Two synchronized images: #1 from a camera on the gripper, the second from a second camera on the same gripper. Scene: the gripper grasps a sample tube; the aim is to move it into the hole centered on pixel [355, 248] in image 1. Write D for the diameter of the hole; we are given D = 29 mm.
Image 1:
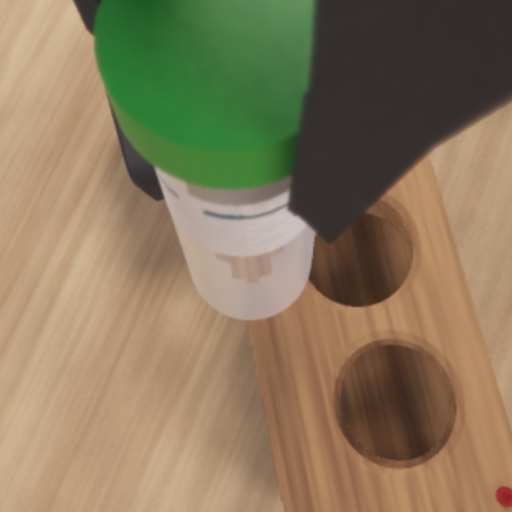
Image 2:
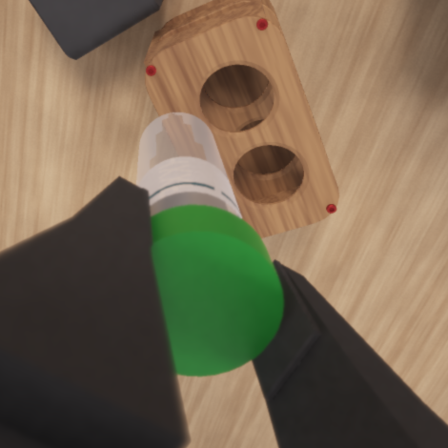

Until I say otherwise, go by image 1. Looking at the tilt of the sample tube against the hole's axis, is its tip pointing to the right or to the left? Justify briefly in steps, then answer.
Tip at (250, 259)
50 mm back along its center line: (242, 181)
If it were straight, that would be at (203, 218)
The difference has a component of 37.8 px to the right
At about 5.41 px/mm, that's 37.8 / 5.41 = 7.0 mm
Its rear end leans asin(7.0 / 50) = 8° that way, so its tip points to the left
So: Left
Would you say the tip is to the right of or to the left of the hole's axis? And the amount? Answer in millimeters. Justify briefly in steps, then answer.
Tip at (250, 259), hole at (355, 248)
Gap along the axis ≈ 22.4 mm
Pushed straight in, it lands at (264, 271)
Its miss has a component of 91.7 px to the left
Scale that way ≈ 3.88 px/mm
Offset = 91.7 / 3.88 = 23.6 mm
So: Left, 23.6 mm
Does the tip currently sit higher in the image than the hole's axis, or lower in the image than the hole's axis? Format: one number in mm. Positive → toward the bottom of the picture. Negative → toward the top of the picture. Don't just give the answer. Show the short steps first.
Tip at (250, 259), hole at (355, 248)
Gap along the axis ≈ 22.4 mm
Pushed straight in, it lands at (264, 271)
Its miss has a component of 21.2 px toward the bottom of the picture
Scale that way ≈ 3.95 px/mm
Offset = 21.2 / 3.95 = 5.4 mm
So: 5.4
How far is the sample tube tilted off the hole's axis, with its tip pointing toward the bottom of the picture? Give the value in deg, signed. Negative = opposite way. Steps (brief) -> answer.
Tip at (250, 259)
50 mm back along its center line: (242, 181)
If it were straight, that would be at (203, 218)
The difference has a component of 36.2 px toward the top of the picture
At about 5.46 px/mm, that's 36.2 / 5.46 = 6.6 mm
Its rear end leans asin(6.6 / 50) = 8° that way, so its tip points toward the bottom of the picture
So: 8
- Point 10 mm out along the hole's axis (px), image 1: (353, 241)
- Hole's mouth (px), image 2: (236, 100)
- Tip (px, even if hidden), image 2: (176, 148)
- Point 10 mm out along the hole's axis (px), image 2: (237, 110)
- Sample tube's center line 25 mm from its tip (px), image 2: (179, 171)
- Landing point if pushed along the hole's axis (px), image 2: (180, 123)
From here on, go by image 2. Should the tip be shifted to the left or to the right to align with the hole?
Right
